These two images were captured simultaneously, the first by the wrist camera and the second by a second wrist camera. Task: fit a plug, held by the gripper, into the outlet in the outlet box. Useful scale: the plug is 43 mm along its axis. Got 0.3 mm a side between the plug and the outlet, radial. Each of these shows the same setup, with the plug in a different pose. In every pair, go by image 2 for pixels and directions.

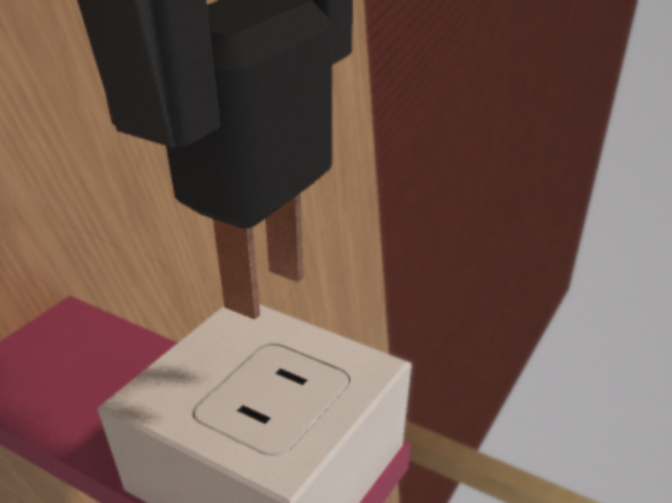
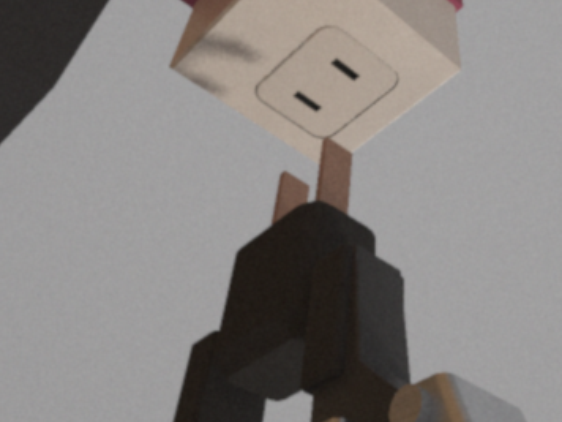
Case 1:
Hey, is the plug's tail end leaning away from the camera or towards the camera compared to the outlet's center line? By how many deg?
0°
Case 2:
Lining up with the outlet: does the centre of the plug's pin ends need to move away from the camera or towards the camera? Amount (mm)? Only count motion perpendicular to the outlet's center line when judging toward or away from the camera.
0.0 mm
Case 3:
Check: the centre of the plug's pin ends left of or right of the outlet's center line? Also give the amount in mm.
0.0 mm
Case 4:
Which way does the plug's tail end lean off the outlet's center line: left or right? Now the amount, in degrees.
0°
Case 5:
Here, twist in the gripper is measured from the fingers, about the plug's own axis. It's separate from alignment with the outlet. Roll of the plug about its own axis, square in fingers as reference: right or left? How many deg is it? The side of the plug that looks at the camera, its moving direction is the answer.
0°
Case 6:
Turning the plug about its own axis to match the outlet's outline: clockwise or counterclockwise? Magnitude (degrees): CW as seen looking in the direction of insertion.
0°

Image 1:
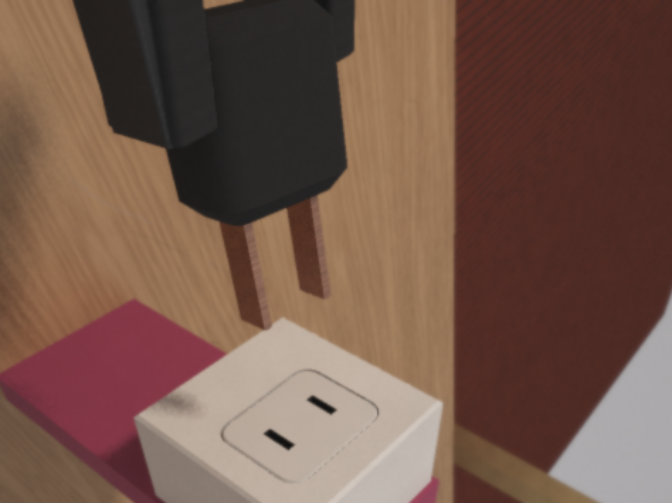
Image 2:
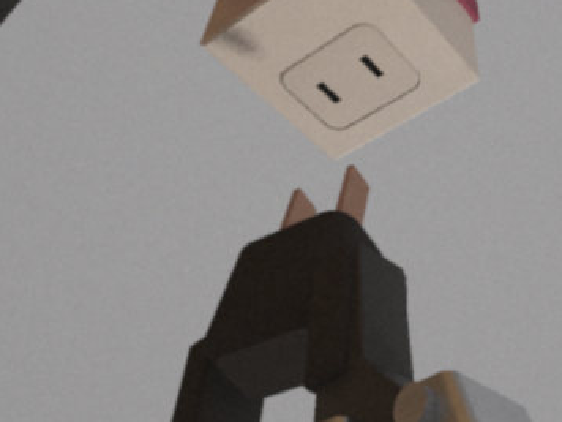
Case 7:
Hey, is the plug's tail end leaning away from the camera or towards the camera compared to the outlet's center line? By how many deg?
10° towards
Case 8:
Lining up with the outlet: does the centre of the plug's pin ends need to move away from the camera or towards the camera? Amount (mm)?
3.7 mm towards
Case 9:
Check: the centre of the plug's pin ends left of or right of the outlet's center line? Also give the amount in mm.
1.6 mm left
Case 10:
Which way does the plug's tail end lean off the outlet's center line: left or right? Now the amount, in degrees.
6° left
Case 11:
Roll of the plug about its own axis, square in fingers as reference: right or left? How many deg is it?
14° right
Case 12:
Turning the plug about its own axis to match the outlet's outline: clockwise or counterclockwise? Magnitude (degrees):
6° counterclockwise

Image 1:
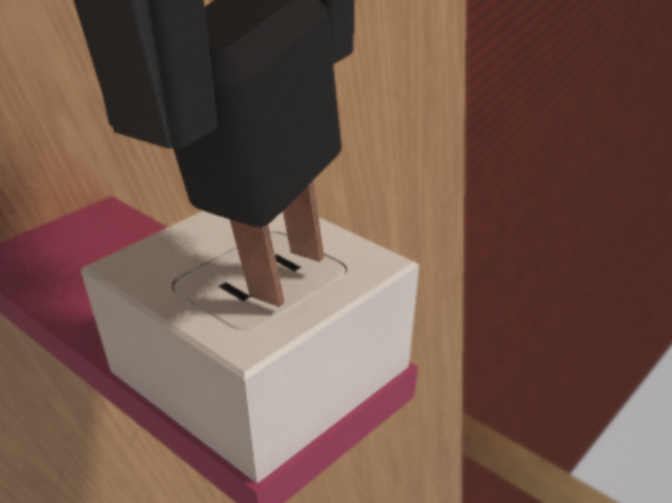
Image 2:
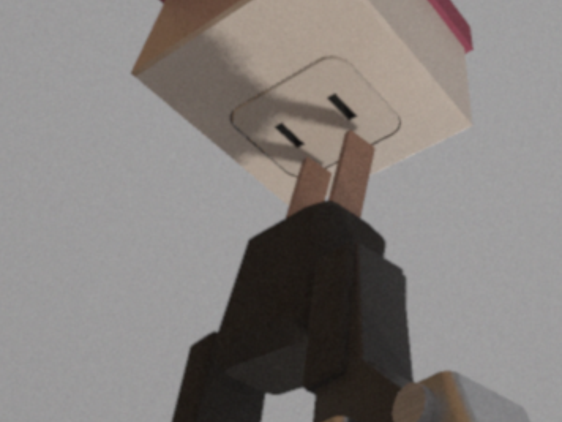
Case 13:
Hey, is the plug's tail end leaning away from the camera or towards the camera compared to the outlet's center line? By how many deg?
6° away
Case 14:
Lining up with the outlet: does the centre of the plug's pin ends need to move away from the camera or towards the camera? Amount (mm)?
4.8 mm towards
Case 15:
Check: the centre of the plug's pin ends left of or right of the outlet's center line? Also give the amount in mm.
5.0 mm right
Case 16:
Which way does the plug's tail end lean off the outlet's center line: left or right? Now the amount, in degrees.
7° left
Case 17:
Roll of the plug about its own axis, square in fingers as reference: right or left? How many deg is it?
0°
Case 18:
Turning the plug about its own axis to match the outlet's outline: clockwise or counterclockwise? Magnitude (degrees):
11° clockwise

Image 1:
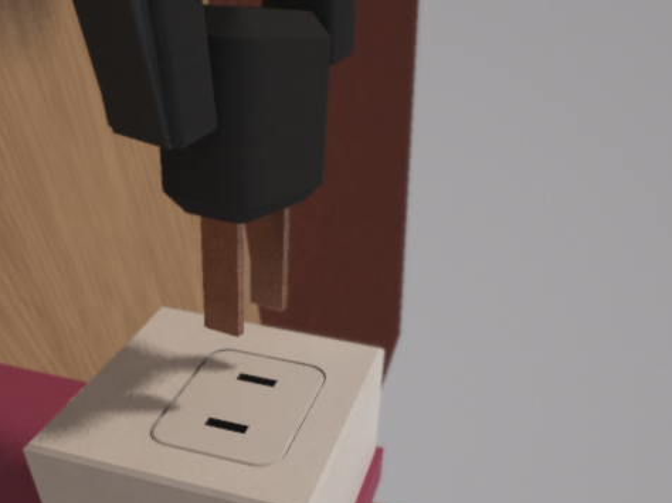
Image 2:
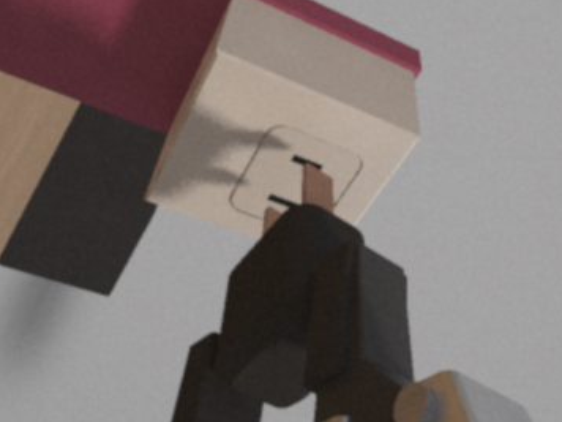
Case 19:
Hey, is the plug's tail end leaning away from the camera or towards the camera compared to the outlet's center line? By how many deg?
8° towards
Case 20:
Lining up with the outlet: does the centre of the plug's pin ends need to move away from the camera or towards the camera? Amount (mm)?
7.4 mm away
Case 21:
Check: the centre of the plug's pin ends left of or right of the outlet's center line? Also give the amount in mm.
1.0 mm right
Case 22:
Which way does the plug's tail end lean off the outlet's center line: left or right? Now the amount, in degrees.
3° right
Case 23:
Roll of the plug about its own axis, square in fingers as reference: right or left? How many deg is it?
4° left
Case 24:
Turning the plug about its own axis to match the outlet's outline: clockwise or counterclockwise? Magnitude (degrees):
11° counterclockwise
